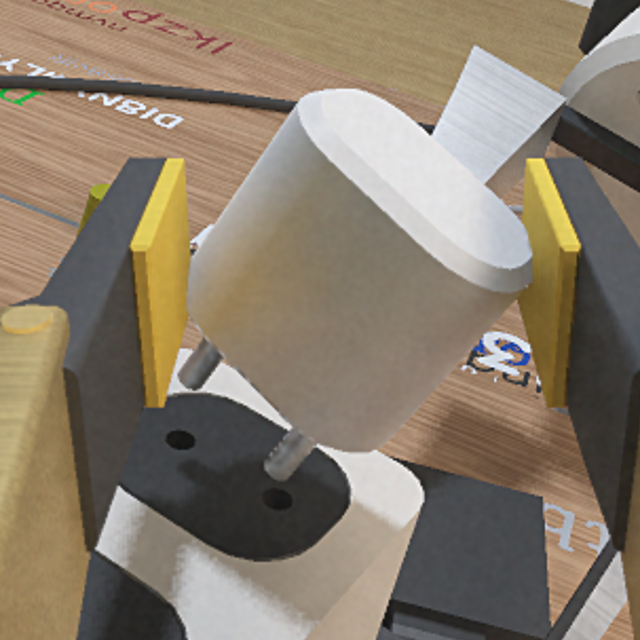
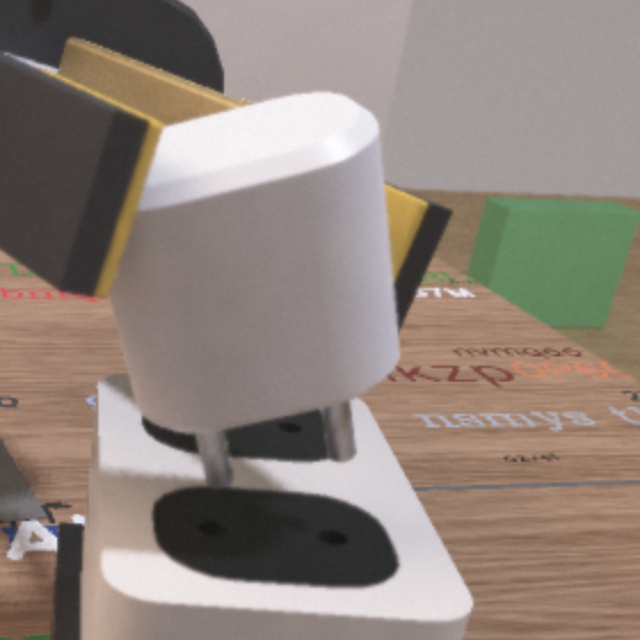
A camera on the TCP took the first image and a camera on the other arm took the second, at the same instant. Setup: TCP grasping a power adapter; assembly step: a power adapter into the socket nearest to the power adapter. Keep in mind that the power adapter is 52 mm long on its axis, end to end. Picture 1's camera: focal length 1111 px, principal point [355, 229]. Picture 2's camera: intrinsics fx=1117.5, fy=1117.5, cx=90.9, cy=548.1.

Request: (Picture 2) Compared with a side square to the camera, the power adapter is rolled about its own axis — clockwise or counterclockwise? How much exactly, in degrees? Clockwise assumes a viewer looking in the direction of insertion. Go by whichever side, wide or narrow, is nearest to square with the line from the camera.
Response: counterclockwise, 3°
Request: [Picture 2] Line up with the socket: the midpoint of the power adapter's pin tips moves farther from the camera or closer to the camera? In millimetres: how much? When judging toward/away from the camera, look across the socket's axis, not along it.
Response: closer, 2.3 mm
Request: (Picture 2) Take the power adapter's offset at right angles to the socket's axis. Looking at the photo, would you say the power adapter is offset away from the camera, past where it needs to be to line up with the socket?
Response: Yes
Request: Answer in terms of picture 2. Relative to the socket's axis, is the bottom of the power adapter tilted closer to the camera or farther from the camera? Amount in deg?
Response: farther, 11°
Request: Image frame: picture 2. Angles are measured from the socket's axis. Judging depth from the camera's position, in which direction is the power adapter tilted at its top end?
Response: Toward the camera's position
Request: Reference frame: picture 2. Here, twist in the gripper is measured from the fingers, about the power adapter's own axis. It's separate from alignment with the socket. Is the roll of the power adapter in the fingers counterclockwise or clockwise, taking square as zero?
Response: clockwise
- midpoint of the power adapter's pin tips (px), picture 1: [231, 425]
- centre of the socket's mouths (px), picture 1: [228, 469]
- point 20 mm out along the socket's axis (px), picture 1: [252, 366]
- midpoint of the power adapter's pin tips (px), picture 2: [281, 469]
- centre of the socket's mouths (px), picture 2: [273, 533]
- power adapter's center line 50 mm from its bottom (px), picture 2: [225, 153]
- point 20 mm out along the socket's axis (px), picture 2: [295, 417]
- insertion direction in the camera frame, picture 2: [-0.08, 0.86, 0.50]
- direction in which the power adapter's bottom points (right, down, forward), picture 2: [0.24, 0.78, 0.58]
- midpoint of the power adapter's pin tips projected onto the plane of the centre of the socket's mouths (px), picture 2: [270, 526]
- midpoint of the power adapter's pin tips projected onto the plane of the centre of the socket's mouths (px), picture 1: [219, 476]
